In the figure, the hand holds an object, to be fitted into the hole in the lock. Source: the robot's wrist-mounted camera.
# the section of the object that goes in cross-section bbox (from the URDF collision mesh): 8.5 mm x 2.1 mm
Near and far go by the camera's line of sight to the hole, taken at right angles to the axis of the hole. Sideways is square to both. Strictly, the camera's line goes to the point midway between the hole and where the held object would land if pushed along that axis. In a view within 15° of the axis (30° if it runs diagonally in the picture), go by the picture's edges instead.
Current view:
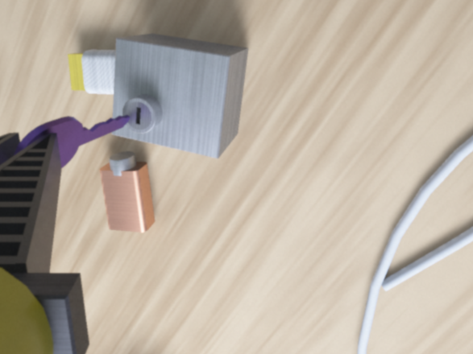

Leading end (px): (128, 117)
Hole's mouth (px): (138, 115)
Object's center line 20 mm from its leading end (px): (96, 130)
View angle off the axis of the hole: 34°
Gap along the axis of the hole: 0.9 mm
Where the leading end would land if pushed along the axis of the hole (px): (129, 117)
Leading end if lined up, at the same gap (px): (137, 116)
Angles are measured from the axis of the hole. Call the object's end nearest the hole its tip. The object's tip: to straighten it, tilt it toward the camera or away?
Away, by 11°.
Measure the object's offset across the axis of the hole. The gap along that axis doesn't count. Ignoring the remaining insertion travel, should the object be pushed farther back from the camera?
No.
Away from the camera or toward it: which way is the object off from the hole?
away
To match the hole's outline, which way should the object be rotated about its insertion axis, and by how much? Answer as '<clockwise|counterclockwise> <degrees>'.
counterclockwise 19
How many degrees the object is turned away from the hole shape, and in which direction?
19° clockwise
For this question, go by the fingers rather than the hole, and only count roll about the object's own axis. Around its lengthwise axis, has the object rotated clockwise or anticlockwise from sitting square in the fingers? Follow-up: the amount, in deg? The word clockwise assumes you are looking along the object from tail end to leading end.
Clockwise, 26°
